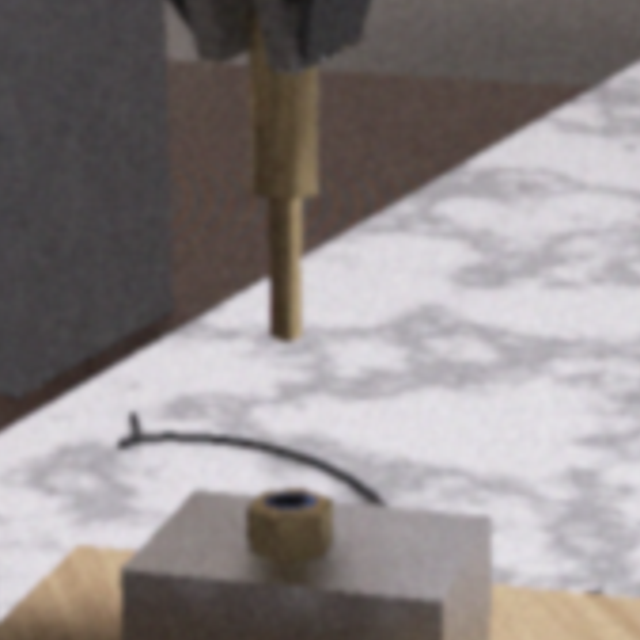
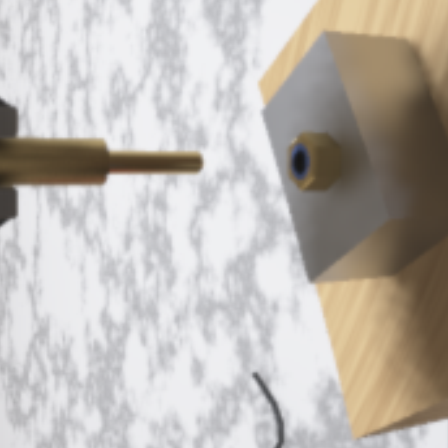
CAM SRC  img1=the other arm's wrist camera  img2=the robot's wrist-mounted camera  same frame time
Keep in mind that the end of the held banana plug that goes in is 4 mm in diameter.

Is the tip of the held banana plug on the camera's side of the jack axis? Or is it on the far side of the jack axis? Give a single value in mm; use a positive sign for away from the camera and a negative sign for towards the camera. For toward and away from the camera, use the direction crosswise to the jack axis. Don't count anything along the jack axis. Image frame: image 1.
0.0
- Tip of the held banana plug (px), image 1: (286, 339)
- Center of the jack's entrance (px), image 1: (290, 500)
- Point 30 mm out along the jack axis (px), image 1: (286, 260)
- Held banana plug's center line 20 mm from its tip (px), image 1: (283, 174)
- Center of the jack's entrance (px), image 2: (299, 161)
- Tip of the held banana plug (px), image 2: (200, 162)
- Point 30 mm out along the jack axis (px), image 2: (148, 161)
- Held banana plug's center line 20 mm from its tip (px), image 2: (90, 162)
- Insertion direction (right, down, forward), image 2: [0.96, 0.02, 0.29]
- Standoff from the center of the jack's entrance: 20.4 mm
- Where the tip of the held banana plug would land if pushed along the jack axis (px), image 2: (300, 162)
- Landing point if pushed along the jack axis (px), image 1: (288, 500)
